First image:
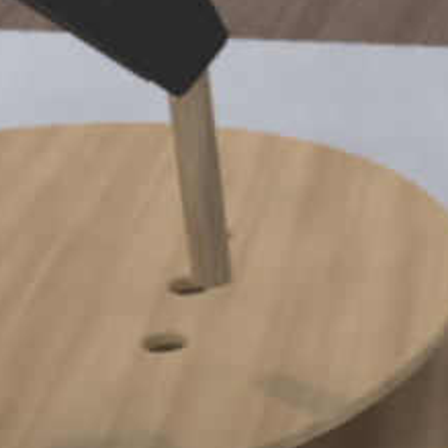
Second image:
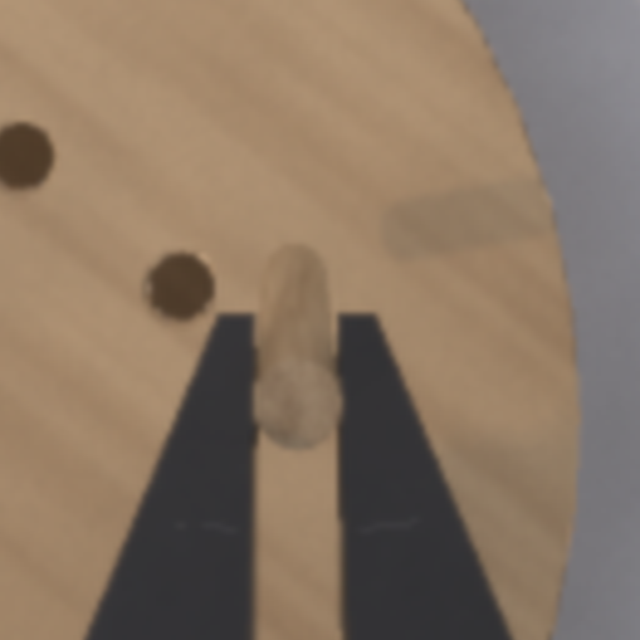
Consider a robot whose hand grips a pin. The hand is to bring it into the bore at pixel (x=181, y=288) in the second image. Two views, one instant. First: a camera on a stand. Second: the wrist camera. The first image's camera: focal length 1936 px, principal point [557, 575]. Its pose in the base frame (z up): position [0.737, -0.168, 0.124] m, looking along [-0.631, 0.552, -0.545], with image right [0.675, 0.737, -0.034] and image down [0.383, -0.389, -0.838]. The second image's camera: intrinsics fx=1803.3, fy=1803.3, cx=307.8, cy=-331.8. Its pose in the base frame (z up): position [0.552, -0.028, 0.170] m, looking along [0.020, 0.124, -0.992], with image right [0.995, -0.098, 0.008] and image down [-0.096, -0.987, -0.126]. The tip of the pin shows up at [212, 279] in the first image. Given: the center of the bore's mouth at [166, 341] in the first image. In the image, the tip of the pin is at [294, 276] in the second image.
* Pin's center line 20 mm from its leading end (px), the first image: [192, 117]
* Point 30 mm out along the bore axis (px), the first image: [129, 109]
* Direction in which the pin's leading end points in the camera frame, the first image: [0.02, 0.84, 0.54]
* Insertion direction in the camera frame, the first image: [0.03, 0.84, 0.54]
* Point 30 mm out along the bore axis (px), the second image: [152, 388]
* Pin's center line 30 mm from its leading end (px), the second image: [296, 372]
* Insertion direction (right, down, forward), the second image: [-0.01, 0.13, 0.99]
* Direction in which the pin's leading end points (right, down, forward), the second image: [-0.01, 0.14, 0.99]
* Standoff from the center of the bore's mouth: 1.06 cm
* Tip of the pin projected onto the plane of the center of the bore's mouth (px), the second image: [294, 249]
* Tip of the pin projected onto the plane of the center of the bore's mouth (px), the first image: [223, 359]

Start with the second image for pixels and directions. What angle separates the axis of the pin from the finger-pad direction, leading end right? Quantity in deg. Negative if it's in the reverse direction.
0

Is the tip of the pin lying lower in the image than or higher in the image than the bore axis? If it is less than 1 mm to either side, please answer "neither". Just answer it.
Higher

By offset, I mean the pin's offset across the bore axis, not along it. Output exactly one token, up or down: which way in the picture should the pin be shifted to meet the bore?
down

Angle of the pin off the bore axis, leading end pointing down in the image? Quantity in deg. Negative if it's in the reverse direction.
+1

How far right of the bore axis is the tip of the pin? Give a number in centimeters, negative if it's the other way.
+0.92

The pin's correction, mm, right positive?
-9.2 mm
